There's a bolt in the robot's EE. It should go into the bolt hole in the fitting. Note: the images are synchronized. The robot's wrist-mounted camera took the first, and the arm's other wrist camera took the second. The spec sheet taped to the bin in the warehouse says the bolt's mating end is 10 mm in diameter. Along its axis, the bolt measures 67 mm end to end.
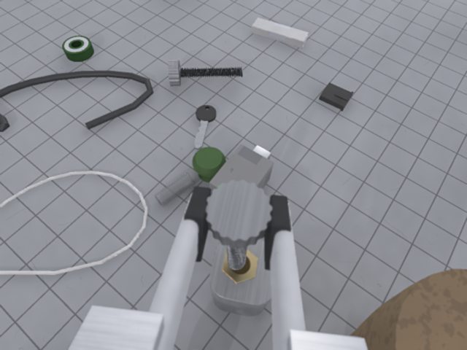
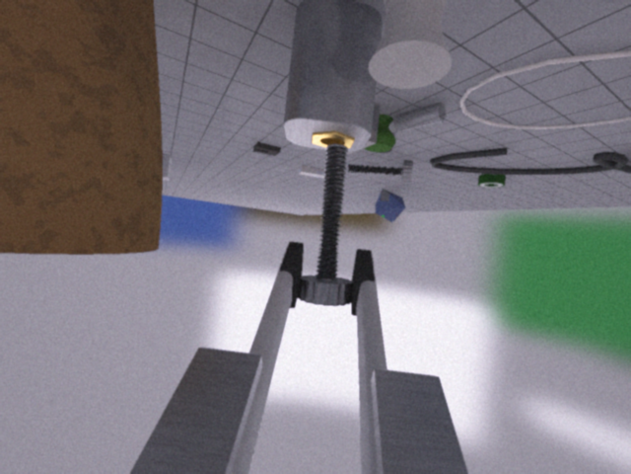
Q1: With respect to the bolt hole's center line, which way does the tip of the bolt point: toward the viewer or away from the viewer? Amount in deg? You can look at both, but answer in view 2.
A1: 0 deg

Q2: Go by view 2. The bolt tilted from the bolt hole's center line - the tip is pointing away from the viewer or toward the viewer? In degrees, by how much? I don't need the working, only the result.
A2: 0 deg

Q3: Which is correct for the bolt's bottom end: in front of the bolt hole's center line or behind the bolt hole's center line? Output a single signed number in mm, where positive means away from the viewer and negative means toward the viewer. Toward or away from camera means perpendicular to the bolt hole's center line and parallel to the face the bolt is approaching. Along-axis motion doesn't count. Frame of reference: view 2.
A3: 0.8

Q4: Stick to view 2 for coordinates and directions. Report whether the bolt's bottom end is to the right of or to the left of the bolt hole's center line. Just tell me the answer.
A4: Right

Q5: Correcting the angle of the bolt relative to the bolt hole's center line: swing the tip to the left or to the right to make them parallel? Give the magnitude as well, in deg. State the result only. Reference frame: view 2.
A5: Right, 1 deg
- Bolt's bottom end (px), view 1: [236, 261]
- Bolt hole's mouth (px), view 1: [240, 264]
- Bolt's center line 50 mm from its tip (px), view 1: [237, 226]
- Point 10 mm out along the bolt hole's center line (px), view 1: [241, 258]
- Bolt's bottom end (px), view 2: [337, 147]
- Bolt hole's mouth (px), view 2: [332, 142]
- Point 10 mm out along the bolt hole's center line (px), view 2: [329, 164]
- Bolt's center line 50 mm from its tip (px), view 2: [327, 259]
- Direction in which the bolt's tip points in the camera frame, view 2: [0.08, -1.00, 0.02]
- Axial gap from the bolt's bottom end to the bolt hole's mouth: 1.7 mm
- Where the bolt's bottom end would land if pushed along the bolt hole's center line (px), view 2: [337, 143]
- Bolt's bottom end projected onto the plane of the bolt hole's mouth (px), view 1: [236, 261]

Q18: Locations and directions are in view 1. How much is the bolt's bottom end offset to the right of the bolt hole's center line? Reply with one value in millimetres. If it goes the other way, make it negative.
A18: -2.4

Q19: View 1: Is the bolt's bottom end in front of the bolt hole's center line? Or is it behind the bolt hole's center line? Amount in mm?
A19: Behind, 0.7 mm
